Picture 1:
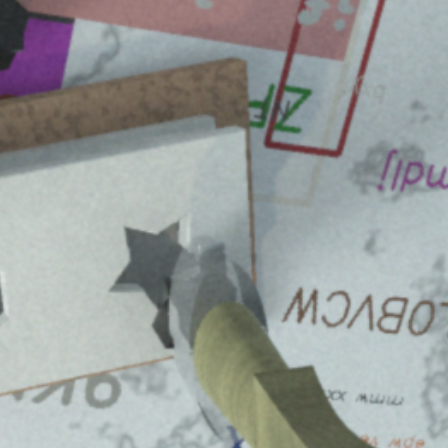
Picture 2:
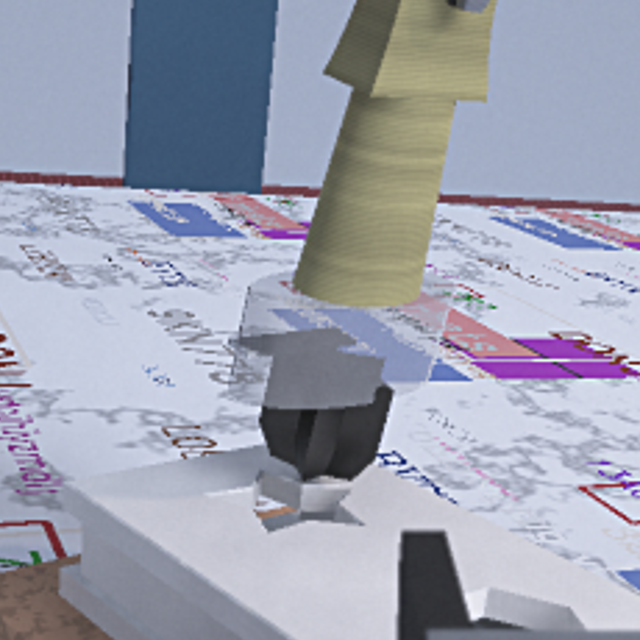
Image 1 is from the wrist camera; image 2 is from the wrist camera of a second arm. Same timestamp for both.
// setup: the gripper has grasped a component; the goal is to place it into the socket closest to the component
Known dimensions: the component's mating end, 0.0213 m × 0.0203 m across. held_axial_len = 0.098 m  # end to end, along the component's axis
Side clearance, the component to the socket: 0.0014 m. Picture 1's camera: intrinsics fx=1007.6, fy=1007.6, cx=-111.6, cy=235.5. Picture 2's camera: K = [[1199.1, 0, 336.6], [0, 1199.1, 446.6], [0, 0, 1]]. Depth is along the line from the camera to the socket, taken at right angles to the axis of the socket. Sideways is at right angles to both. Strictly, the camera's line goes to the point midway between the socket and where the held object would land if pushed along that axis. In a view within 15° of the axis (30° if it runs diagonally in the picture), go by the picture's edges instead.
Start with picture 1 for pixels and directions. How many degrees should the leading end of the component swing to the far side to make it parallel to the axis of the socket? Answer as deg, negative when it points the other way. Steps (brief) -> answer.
If it were straight, the component would be seen about 33° from end-on
It's seen about 27° from end-on
Its rear end leans 33 - 27 = 6° to the near side, so its leading end points to the far side
=> -6
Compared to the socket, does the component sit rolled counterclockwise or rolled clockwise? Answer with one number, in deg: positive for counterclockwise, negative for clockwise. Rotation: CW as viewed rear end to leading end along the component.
0
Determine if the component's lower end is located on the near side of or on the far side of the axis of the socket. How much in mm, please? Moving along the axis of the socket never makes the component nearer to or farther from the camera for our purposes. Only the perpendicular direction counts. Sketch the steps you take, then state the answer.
Picture 1: leading end at (187, 297), socket at (160, 263)
Picture 2: leading end at (314, 462), socket at (291, 500)
Let g be the gap along the axis, d the offset away from picture 1's camera, and s the offset downward in picture 1
s ≈ 2.6 mm
In picture 1 it looks 10.2 mm out along the axis: 0.5 g + 0.86 d - 0.01 s = 10.2
In picture 2 it looks 7.0 mm out along the axis: 0.92 g + 0.39 d - 0.03 s = 7.0
Solving: g = 3.5 mm, d = 9.8 mm
=> 9.8 mm to the far side
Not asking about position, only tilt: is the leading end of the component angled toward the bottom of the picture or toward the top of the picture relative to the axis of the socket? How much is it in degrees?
7 deg up
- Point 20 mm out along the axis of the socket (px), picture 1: (196, 290)
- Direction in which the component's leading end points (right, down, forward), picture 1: [0.00, -0.32, 0.95]
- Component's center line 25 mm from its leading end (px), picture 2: (346, 334)
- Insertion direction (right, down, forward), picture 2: [-0.11, 0.93, 0.34]
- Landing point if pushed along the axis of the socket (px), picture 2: (312, 481)
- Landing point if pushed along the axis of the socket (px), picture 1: (181, 292)
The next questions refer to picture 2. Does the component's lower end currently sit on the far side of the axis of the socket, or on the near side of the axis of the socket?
Far side
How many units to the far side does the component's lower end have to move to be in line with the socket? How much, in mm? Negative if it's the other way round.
-9.5
